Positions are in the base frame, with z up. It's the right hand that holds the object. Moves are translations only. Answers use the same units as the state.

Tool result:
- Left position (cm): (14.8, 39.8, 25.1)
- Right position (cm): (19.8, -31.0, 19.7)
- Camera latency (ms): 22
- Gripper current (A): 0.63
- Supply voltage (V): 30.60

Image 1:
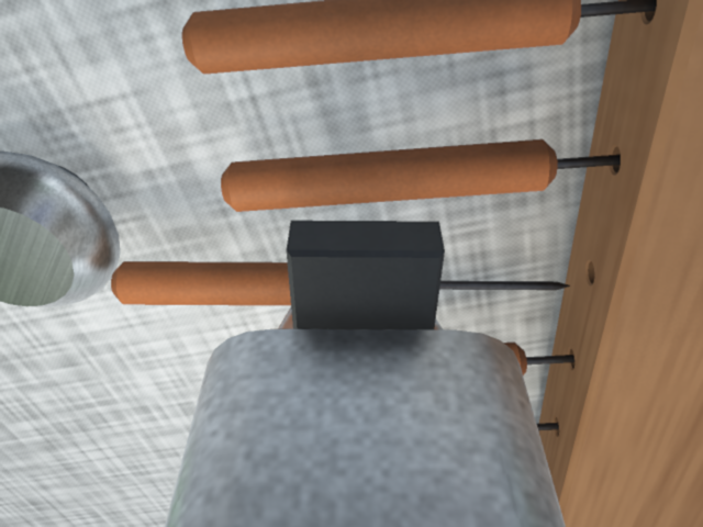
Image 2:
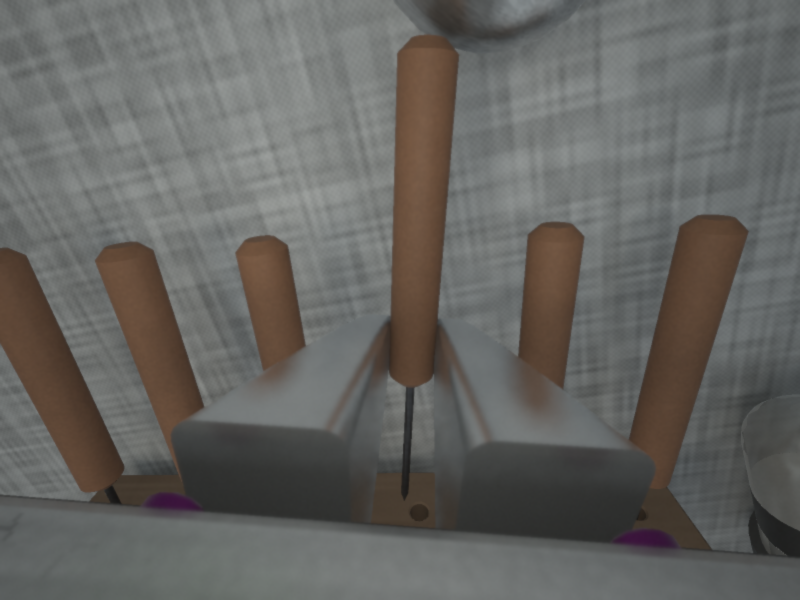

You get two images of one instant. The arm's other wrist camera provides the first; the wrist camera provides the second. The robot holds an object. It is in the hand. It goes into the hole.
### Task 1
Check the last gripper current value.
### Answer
0.63 A

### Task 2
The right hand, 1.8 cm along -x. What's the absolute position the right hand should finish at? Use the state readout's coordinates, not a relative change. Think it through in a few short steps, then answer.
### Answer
Now at (19.8, -31.0, 19.7)
Move by (-1.8, 0.0, 0.0)
x: 19.8 - 1.8 = 18.0
y: -31.0 + 0.0 = -31.0
z: 19.7 + 0.0 = 19.7
Final answer: (18.0, -31.0, 19.7)
